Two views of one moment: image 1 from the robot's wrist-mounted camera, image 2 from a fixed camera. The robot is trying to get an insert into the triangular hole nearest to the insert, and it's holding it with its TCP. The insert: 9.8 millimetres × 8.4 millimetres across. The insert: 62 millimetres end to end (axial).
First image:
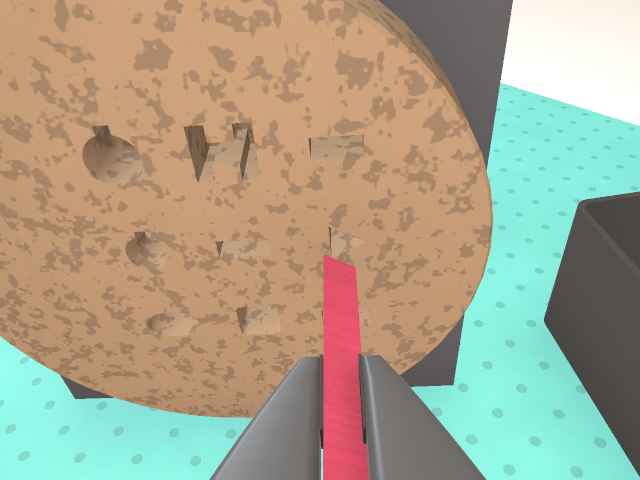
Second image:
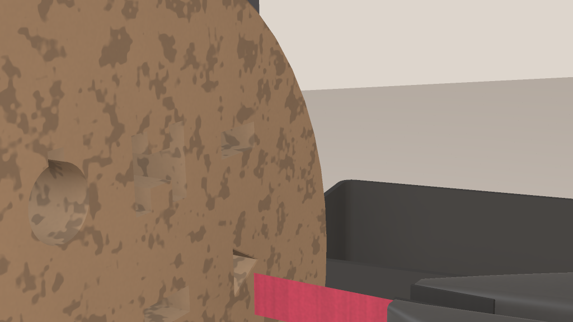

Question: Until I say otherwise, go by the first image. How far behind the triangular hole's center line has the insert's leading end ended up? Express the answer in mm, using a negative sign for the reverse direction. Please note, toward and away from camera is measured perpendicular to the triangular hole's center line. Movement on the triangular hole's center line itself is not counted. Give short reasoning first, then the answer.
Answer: The first image: tip at [334, 268], triangular hole at [342, 243]
The second image: tip at [261, 289], triangular hole at [242, 268]
Let g be the gap along the axis, d the offset away from the first image's camera, and s the offset to the right in the first image
s ≈ -2.2 mm
In the first image it looks 6.6 mm out along the axis: 0.64 g + 0.77 d + 0.01 s = 6.6
In the second image it looks 3.8 mm across the axis (down is positive): 0.92 d - 0.39 s = 3.8
Solving: g = 6.5 mm, d = 3.2 mm
Final answer: +3.2
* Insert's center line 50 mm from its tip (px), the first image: [338, 437]
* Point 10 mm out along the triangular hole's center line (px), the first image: [343, 267]
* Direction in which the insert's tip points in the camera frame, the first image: [0.01, -0.65, 0.76]
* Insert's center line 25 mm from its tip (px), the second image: [362, 310]
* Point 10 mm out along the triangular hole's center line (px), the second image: [279, 275]
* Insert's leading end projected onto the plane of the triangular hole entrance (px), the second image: [237, 284]
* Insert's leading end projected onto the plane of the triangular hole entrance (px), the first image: [334, 252]
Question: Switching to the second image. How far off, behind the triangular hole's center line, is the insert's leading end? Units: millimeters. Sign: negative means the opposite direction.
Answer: -0.7
